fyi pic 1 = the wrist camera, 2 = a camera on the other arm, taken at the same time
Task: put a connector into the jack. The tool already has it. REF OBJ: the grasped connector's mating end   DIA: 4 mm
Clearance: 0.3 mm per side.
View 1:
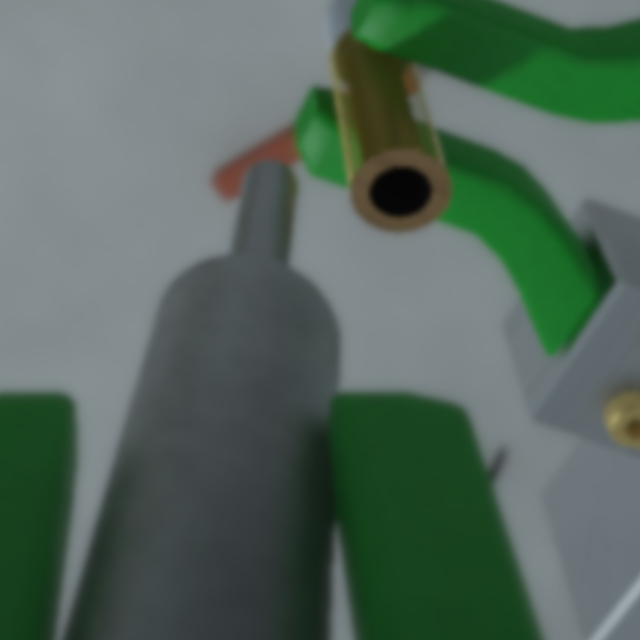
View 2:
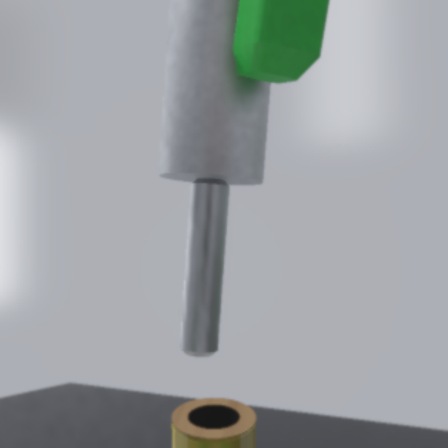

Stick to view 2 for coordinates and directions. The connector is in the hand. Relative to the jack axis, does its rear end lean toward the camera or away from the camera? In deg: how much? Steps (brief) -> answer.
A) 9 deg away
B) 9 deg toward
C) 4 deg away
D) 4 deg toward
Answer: If it were straight, the connector would be seen about 69° from end-on
It's seen about 78° from end-on
Its rear end leans 78 - 69 = 9° away from the camera, so its leading end points toward the camera
So: A
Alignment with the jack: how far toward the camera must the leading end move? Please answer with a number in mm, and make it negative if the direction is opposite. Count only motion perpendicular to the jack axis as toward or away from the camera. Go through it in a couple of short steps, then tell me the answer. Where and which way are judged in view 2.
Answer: View 2: leading end at [198, 354], jack at [213, 416]
View 1: leading end at [271, 180], jack at [400, 191]
Let g be the gap along the axis, d the offset away from view 2's camera, and s the offset to the right in view 2
s ≈ -1.4 mm
In view 2 it looks 6.3 mm out along the axis: 0.89 g + 0.46 d + 0.01 s = 6.3
In view 1 it looks -8.7 mm across the axis (right is positive): -0.81 d + 0.58 s = -8.7
Solving: g = 2.1 mm, d = 9.7 mm
So: 9.7
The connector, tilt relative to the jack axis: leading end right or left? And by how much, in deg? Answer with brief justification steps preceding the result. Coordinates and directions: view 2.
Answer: Leading end at [198, 354]
30 mm back along its center line: [219, 59]
If it were straight, that would be at [195, 46]
The difference has a component of 24.4 px right
At about 10.37 px/mm, that's 24.4 / 10.37 = 2.4 mm
Its rear end leans asin(2.4 / 30) = 5° that way, so its leading end points left
So: Left, 5 deg
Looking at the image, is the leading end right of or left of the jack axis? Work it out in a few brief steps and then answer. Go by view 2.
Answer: Leading end at [198, 354], jack at [213, 416]
Gap along the axis ≈ 2.0 mm
Pushed straight in, it lands at [198, 372]
Its miss has a component of 14.5 px left
Scale that way ≈ 10.38 px/mm
Offset = 14.5 / 10.38 = 1.4 mm
So: Left
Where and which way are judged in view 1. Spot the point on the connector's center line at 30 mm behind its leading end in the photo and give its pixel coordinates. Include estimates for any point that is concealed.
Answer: [221, 495]
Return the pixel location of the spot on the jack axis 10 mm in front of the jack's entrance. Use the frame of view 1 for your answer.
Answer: [421, 286]
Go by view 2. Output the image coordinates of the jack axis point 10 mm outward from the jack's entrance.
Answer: [213, 307]
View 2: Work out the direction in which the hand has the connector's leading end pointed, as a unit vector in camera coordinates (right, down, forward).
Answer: [-0.07, 1.00, 0.06]
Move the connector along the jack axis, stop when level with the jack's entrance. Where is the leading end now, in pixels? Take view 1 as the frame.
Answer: [270, 163]
